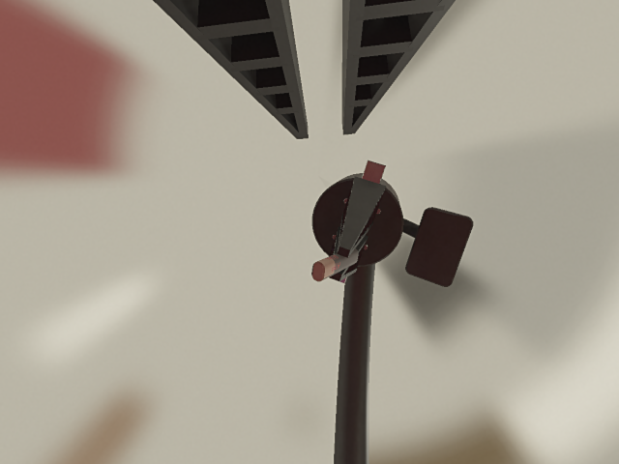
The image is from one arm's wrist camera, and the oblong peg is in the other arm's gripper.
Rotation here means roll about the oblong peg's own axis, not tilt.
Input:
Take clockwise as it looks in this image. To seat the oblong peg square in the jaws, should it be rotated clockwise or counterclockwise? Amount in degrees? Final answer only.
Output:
11 degrees clockwise
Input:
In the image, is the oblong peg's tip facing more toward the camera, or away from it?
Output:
Toward
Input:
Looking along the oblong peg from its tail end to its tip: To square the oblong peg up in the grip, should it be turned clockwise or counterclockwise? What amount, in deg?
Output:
11 degrees counterclockwise
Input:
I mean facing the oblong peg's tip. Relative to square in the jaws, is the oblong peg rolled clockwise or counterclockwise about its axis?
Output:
Counterclockwise
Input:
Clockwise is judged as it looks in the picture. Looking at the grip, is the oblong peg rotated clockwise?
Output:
No
